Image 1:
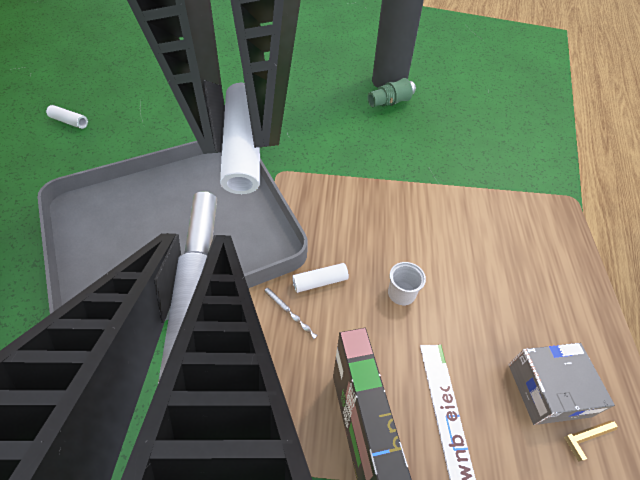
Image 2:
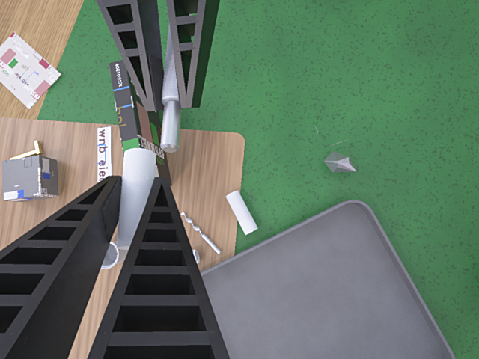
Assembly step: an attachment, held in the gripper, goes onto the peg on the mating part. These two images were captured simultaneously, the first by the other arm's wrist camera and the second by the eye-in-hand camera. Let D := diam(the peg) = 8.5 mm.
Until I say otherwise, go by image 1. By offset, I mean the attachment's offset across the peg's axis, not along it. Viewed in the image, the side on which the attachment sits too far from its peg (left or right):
Right
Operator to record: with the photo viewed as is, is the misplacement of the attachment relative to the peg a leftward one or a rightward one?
Rightward
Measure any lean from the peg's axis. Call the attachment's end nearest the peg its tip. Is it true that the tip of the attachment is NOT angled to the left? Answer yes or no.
yes
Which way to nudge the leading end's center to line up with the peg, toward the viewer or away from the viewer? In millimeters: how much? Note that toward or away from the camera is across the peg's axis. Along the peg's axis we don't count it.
6 mm away
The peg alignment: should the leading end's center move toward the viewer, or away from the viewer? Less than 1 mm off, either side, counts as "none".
away
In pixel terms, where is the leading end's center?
(239, 184)
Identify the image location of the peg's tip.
(205, 195)
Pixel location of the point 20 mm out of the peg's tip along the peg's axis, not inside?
(211, 152)
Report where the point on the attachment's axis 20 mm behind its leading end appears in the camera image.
(241, 140)
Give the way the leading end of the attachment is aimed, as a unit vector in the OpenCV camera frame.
[0.05, 0.90, -0.44]
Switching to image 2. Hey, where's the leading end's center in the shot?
(140, 154)
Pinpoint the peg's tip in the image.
(169, 149)
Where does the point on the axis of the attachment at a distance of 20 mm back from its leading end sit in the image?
(137, 195)
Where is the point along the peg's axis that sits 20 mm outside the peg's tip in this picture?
(165, 190)
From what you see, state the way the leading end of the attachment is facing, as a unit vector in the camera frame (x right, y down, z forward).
[-0.04, -0.94, 0.33]
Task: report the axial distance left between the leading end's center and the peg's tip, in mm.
3
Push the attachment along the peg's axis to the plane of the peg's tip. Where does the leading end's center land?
(141, 148)
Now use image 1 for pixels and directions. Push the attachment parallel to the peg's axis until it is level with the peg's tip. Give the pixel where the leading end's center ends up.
(239, 191)
